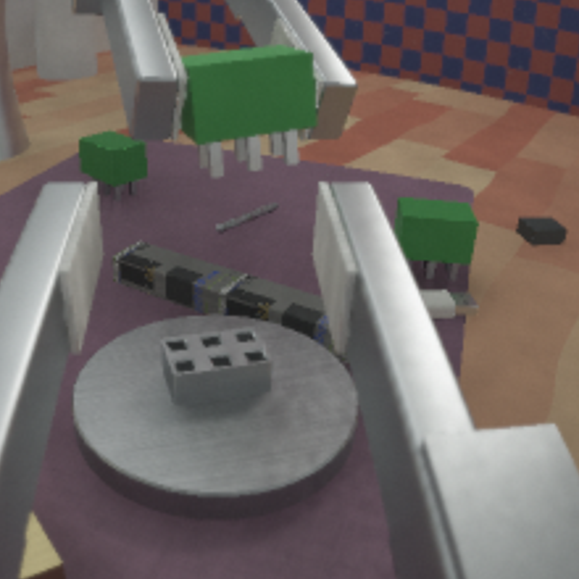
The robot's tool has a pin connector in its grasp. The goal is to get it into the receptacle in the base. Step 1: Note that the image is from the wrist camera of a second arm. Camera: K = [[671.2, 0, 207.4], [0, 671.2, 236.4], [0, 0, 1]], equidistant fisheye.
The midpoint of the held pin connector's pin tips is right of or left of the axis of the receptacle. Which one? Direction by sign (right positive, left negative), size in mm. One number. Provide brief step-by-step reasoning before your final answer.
Lower end at x=248, y=164, receptacle at x=216, y=349
Gap along the axis ≈ 60.9 mm
Pushed straight in, it lands at x=241, y=329
Its miss has a component of 24.5 px right
Scale that way ≈ 2.92 px/mm
Offset = 24.5 / 2.92 = 8.4 mm
Answer: 8.4
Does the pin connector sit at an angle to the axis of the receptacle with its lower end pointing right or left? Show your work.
Lower end at x=248, y=164
30 mm back along its center line: x=240, y=69
If it were straight, that would be at x=251, y=69
The difference has a component of 11.0 px left
At about 3.35 px/mm, that's 11.0 / 3.35 = 3.3 mm
Its back end leans asin(3.3 / 30) = 6° that way, so its lower end points right
Answer: Right
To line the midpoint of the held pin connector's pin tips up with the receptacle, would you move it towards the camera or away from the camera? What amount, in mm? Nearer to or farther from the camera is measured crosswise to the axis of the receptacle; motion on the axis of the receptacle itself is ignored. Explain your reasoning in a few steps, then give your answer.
Lower end at x=248, y=164, receptacle at x=216, y=349
Gap along the axis ≈ 60.9 mm
Pushed straight in, it lands at x=241, y=329
Its miss has a component of 21.2 px away from the camera
Scale that way ≈ 1.62 px/mm
Offset = 21.2 / 1.62 = 13.1 mm
Answer: 13.1 mm towards
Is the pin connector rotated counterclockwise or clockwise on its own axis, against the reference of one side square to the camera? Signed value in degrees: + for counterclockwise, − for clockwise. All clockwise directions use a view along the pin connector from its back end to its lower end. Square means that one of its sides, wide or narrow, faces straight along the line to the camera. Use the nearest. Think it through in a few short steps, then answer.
Across its lower end, its midline runs from x=205, y=171 to x=289, y=157
Square to the camera, that would run from x=204, y=167 to x=292, y=160
So it's rolled about 17° counterclockwise
Answer: 17
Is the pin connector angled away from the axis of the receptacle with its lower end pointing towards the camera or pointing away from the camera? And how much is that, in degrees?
2° towards
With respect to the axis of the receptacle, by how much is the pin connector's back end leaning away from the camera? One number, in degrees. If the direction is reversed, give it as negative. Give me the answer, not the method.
2
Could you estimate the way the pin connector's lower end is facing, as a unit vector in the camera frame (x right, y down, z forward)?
[0.10, 0.92, 0.38]
